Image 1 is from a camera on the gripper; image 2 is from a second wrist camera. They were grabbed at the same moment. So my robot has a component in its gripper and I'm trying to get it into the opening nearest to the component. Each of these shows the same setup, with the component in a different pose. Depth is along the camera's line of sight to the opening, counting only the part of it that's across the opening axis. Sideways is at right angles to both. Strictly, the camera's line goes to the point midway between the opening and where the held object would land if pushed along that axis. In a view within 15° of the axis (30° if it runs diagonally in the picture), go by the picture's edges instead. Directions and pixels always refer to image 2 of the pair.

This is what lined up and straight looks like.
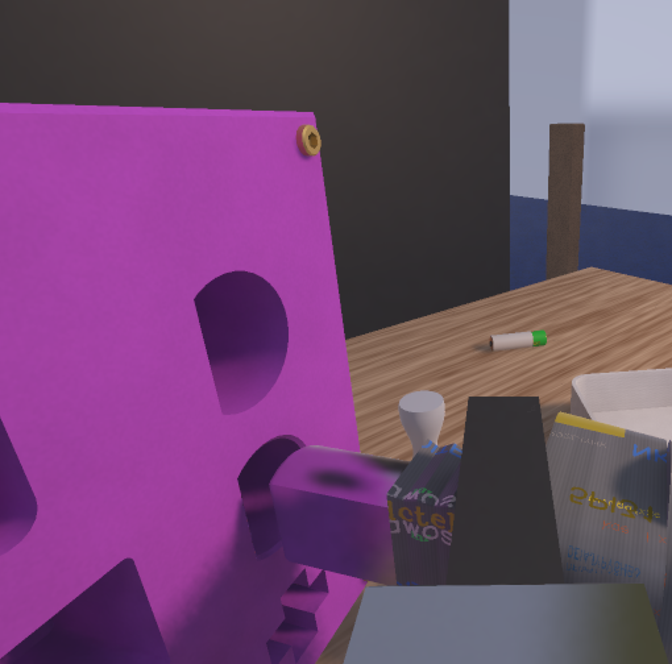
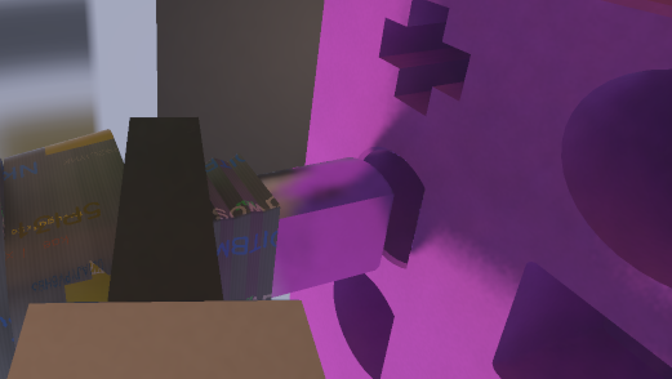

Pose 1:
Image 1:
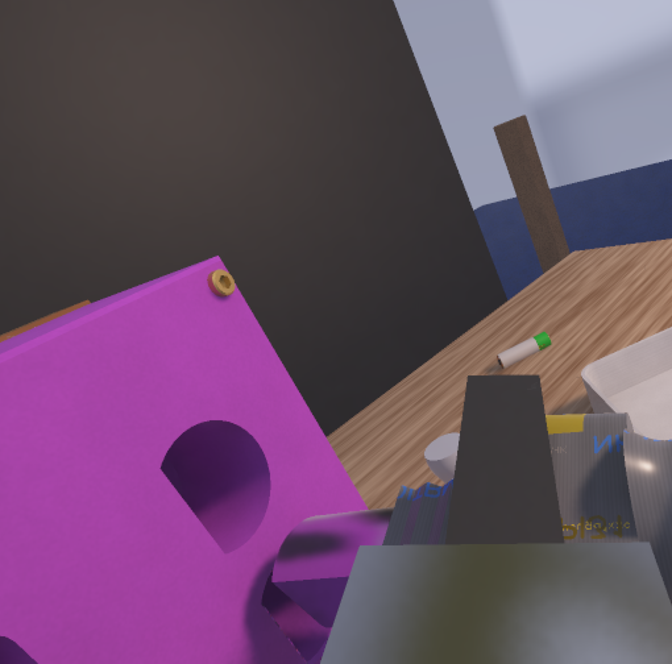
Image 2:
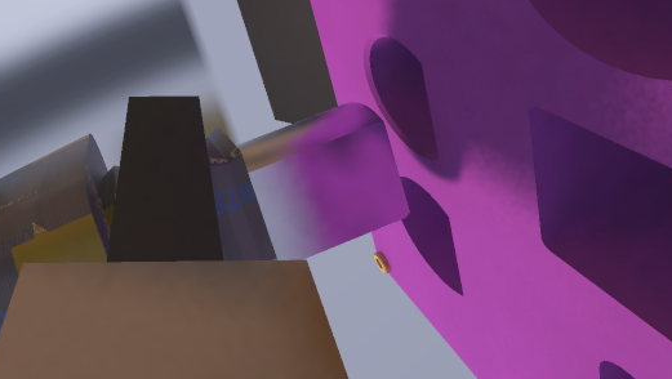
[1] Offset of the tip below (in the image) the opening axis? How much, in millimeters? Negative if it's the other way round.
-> 8

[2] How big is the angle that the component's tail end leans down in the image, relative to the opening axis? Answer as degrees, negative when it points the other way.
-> -2

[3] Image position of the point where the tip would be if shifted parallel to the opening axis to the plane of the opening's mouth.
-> (415, 140)
